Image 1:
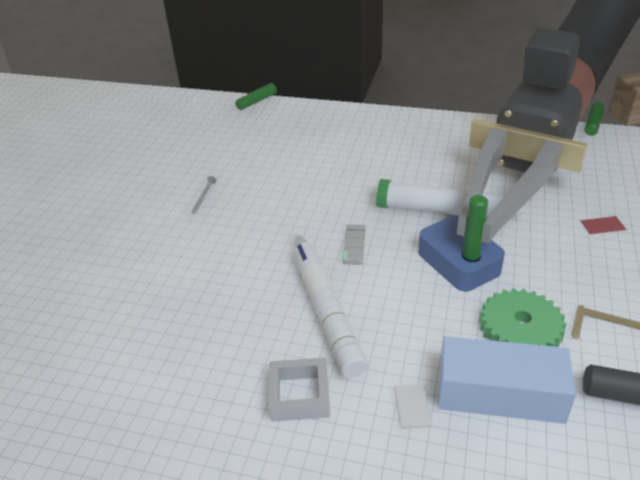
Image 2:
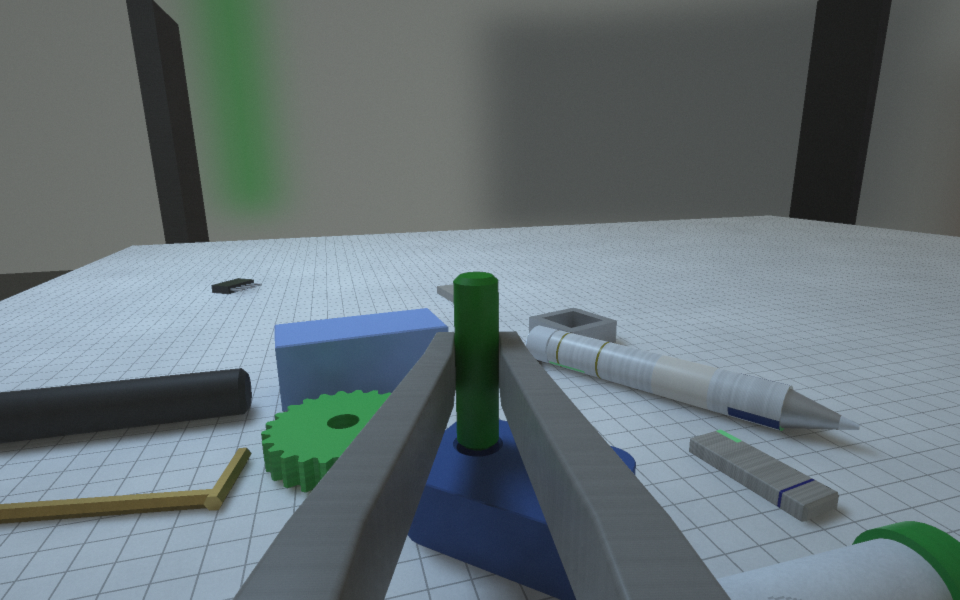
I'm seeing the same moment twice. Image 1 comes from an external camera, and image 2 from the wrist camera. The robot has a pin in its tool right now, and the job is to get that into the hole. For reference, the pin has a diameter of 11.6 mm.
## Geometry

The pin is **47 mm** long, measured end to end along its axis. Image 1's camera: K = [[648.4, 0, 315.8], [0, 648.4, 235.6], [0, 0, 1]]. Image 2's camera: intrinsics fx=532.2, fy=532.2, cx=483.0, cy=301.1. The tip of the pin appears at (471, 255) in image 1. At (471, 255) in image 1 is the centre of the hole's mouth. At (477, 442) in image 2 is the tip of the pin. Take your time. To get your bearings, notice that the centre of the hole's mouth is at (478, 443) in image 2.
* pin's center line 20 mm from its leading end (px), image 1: (474, 232)
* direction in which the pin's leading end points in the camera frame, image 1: [0.05, 0.77, 0.63]
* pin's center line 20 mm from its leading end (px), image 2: (477, 374)
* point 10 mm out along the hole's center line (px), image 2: (477, 409)
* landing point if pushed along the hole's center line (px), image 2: (477, 442)
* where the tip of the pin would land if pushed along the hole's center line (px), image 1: (471, 255)
